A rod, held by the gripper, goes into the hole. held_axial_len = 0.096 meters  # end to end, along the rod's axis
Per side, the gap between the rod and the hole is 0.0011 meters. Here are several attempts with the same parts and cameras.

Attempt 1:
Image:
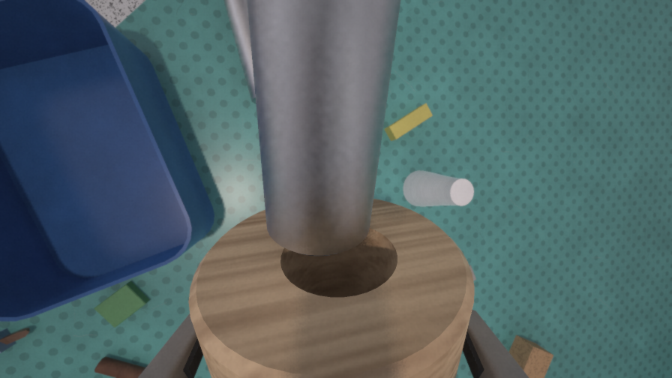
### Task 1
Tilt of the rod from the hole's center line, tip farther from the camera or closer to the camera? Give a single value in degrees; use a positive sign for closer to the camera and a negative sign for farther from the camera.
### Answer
-4

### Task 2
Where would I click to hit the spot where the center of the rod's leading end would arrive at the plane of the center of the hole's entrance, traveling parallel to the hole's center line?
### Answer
(319,241)

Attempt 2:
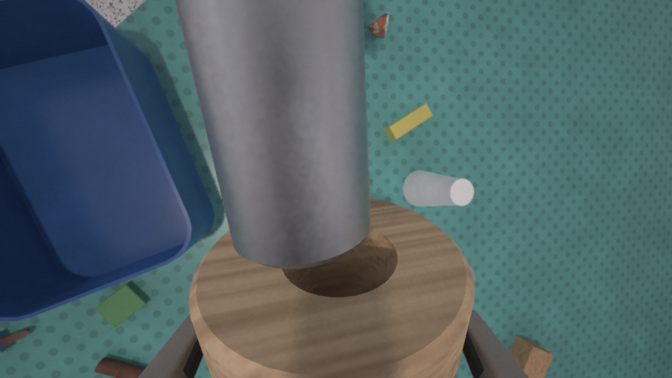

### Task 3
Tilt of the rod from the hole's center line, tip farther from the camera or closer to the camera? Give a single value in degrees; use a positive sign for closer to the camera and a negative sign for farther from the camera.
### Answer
+4

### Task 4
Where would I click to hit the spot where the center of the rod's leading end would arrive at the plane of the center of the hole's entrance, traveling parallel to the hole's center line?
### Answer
(308,279)

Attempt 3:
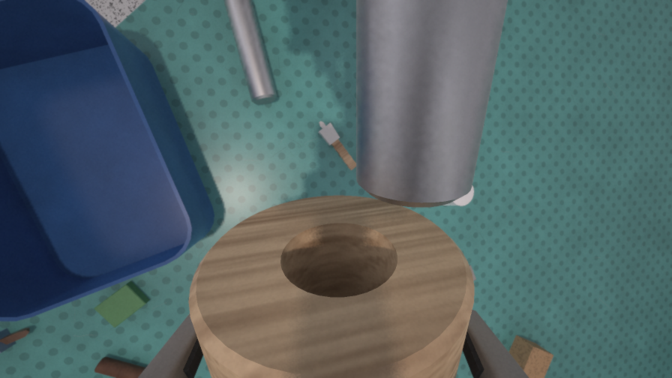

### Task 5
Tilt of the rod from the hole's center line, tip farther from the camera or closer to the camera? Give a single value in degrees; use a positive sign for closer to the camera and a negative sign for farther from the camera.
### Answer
0

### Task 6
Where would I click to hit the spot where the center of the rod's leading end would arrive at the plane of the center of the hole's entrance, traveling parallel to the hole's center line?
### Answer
(405,239)

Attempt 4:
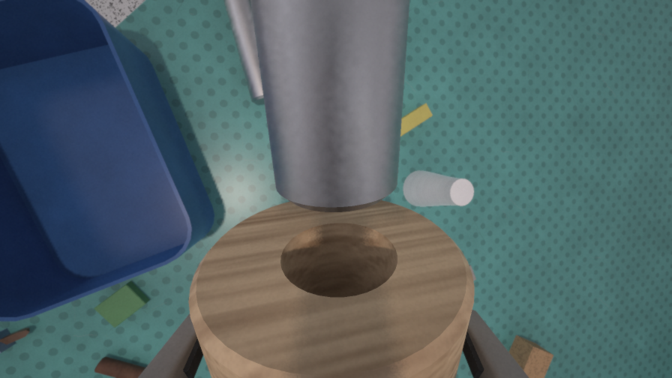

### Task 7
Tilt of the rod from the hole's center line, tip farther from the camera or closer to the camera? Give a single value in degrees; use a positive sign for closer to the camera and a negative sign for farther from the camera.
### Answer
0

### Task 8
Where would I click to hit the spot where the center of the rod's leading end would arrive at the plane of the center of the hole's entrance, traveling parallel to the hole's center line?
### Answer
(338,252)

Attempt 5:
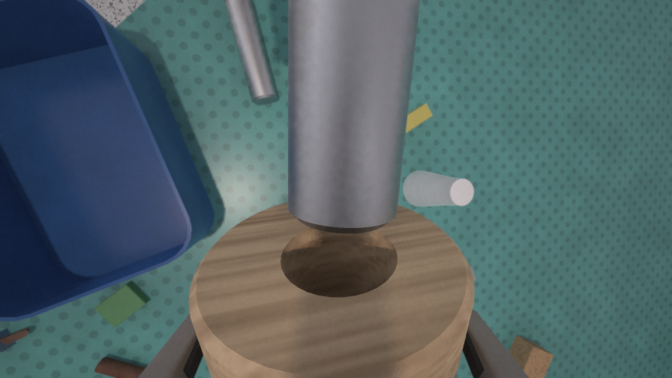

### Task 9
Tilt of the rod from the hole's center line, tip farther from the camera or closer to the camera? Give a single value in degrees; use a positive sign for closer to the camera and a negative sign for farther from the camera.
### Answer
+9

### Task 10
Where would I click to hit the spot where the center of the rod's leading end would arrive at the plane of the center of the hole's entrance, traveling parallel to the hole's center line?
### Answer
(342,245)

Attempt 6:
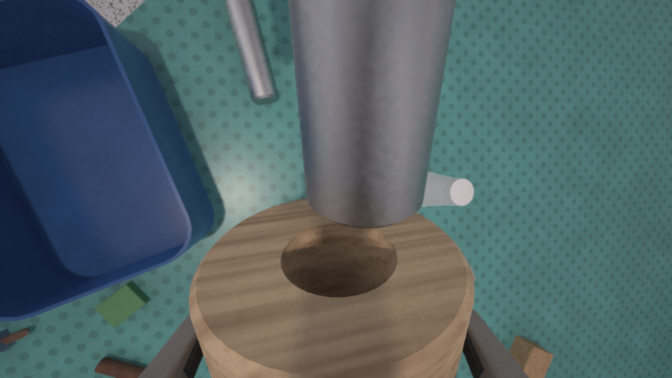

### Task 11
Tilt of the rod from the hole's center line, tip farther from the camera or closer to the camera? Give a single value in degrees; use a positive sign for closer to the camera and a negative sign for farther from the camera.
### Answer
-6

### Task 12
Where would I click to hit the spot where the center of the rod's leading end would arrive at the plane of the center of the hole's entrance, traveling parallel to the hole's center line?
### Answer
(362,248)

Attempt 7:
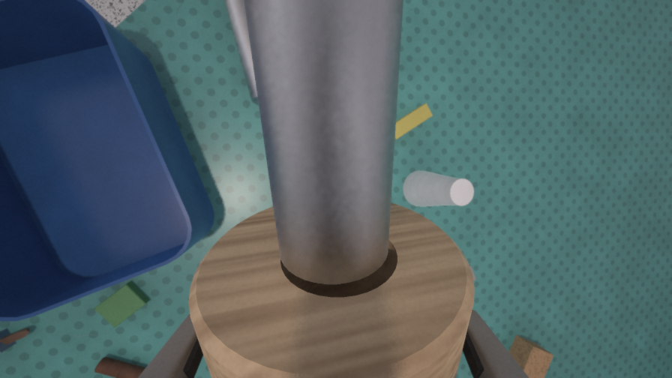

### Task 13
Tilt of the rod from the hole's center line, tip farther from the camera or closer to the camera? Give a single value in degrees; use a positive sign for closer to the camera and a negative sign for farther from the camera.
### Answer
0

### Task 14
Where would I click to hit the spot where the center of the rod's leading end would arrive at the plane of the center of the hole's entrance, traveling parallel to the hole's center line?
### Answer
(334,252)

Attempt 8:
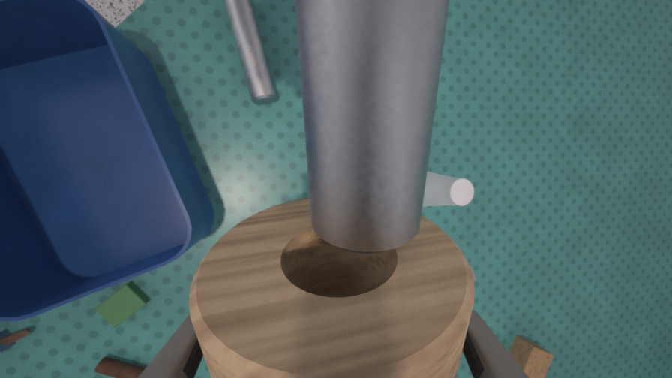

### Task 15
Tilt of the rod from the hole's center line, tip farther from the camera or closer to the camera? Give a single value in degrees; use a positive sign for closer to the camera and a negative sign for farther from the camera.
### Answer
-1

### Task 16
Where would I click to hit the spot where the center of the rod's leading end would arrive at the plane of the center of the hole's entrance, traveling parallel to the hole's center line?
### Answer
(364,245)
